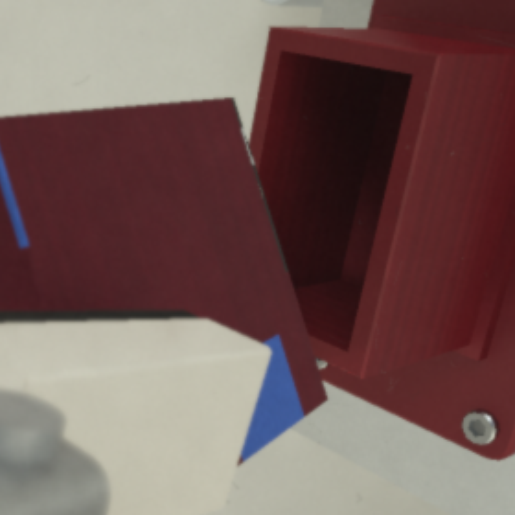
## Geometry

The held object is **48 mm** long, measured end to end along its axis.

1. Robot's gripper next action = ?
Swing the held object's rear end 4 degrees up in the image and 14 degrees away from the camera, pivoting on its leading end. Roll it 30 degrees clockwise, as seen from its rear end. Shift the held object 6.9 mm up in the image and 2.9 mm away from the camera. Then slide it straight in.
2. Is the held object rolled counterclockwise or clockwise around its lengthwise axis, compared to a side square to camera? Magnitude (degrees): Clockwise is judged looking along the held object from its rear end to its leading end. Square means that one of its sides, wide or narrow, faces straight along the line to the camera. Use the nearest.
clockwise, 4 degrees
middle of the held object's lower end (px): (210, 267)
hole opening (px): (314, 200)
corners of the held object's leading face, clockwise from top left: (103, 150), (234, 97), (329, 399), (188, 422)
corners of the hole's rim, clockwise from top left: (280, 50), (412, 74), (347, 352), (233, 302)
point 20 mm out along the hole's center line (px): (222, 212)
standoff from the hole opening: 27.2 mm
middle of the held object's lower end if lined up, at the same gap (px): (185, 217)
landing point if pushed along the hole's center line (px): (338, 244)
